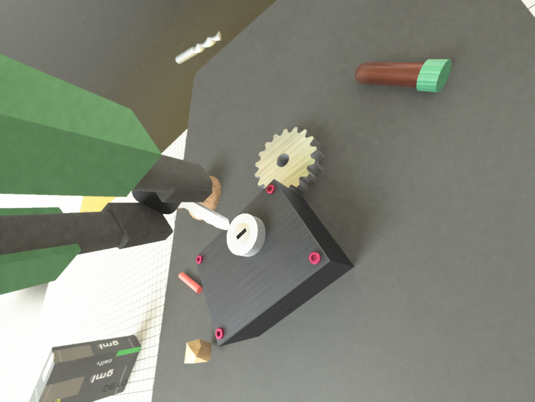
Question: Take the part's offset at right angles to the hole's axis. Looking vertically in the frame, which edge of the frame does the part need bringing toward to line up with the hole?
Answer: The bottom edge
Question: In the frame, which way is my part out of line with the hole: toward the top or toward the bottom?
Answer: top
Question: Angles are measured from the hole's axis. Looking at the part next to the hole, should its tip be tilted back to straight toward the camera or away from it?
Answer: Its tip should be tilted back away from the camera.
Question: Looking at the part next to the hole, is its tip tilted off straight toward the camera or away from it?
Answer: Its tip is tilted off toward the camera.
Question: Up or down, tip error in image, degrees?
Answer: Down 12°
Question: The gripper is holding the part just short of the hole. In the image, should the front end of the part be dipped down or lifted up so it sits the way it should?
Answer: up
